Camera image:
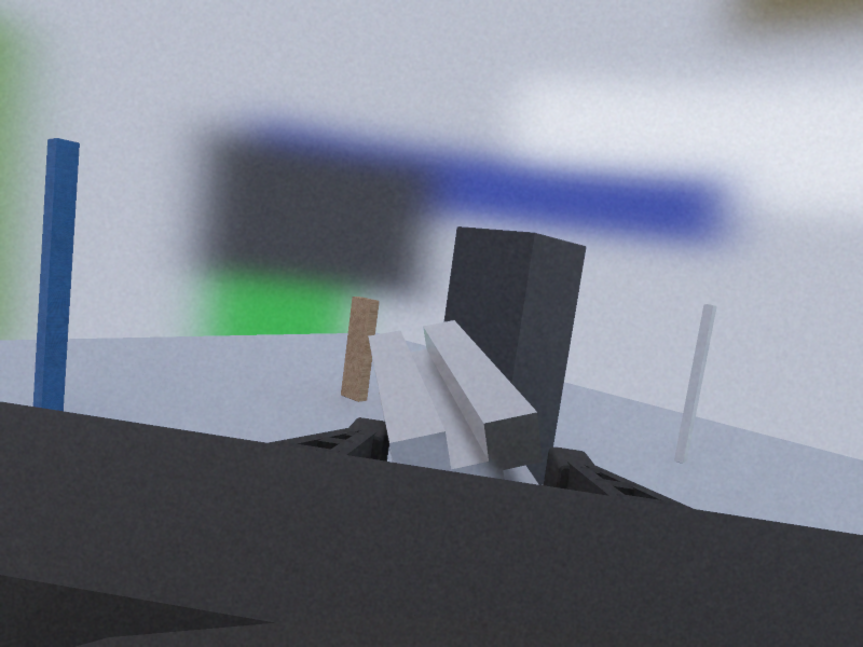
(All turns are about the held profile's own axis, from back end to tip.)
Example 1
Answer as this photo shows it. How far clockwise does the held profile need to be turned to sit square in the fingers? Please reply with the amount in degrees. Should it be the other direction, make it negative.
16
